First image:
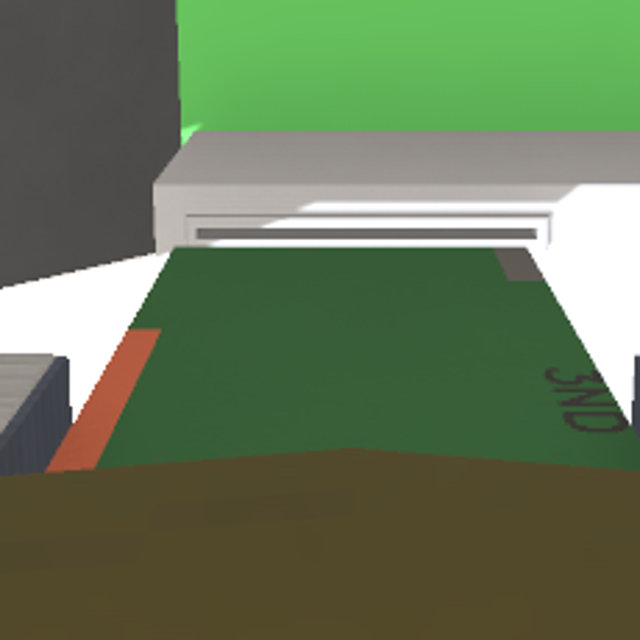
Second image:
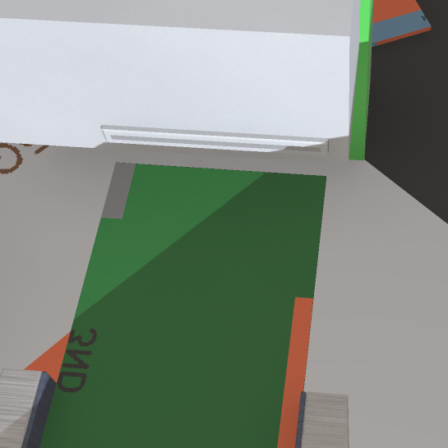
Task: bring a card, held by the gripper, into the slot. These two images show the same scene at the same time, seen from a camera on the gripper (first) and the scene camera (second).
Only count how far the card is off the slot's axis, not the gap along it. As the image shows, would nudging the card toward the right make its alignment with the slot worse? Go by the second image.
Yes
